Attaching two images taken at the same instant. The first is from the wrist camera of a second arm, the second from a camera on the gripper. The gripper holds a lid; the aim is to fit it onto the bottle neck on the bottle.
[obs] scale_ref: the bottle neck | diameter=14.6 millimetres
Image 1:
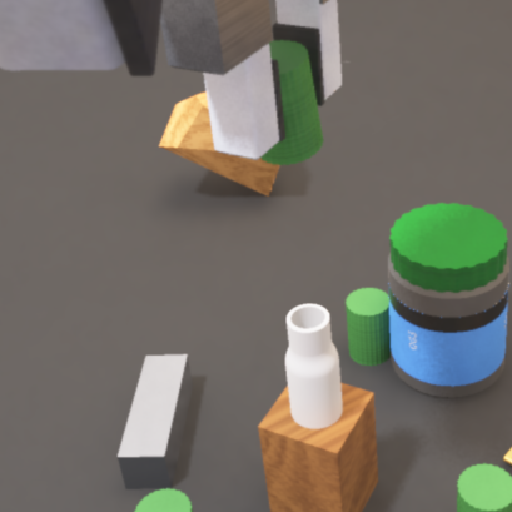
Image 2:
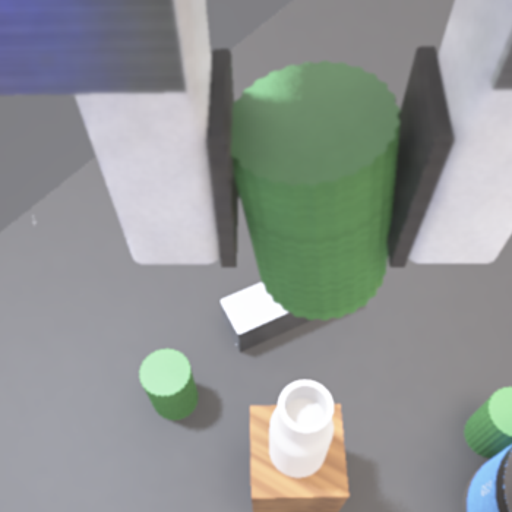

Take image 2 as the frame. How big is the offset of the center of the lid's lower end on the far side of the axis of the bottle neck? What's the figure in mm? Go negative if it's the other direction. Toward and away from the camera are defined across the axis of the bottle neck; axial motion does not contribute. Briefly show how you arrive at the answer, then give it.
Image 2: bottom at (322, 265), bottle neck at (305, 405)
Image 1: bottom at (289, 144), bottle neck at (307, 317)
Let g be the gap along the axis, d the offset away from image 2's camera, and s the offset to the right in image 2
s ≈ -1.7 mm
In image 2 it looks 22.5 mm out along the axis: 0.35 g + 0.94 d + 0.01 s = 22.5
In image 1 it looks 51.1 mm out along the axis: 0.77 g + 0.44 d + 0.46 s = 51.1
Solving: g = 68.2 mm, d = -1.4 mm
Final answer: -1.4
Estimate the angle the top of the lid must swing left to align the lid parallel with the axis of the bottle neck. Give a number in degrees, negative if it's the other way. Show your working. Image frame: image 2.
Bottom at (322, 265)
20 mm back along its center line: (314, 178)
If it were straight, that would be at (335, 179)
The difference has a component of 21.1 px left
At about 7.68 px/mm, that's 21.1 / 7.68 = 2.7 mm
Its top leans asin(2.7 / 20) = 8° that way, so its bottom points right
Final answer: -8
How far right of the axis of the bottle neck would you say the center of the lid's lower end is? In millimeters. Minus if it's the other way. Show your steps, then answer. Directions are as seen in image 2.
Bottom at (322, 265), bottle neck at (305, 405)
Gap along the axis ≈ 67.9 mm
Pushed straight on, it lands at (298, 408)
Its miss has a component of 6.4 px left
Scale that way ≈ 3.75 px/mm
Offset = 6.4 / 3.75 = 1.7 mm
Final answer: -1.7
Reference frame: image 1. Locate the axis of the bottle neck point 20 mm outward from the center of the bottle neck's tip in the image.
(303, 270)
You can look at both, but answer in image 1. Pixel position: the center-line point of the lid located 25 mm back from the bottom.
(274, 72)
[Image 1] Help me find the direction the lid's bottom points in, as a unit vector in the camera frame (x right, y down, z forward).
[0.16, 0.79, 0.59]
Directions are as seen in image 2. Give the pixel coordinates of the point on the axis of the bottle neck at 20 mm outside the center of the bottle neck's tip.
(311, 376)
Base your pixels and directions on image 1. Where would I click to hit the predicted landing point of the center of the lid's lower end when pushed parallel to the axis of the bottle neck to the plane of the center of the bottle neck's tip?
(307, 321)
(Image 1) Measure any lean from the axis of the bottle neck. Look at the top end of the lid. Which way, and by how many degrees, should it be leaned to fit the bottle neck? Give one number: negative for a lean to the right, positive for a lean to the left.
-5°
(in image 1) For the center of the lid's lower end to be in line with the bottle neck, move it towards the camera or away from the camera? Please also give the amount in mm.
away, 2.0 mm
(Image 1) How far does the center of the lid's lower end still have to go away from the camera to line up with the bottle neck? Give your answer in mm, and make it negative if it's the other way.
+2.0
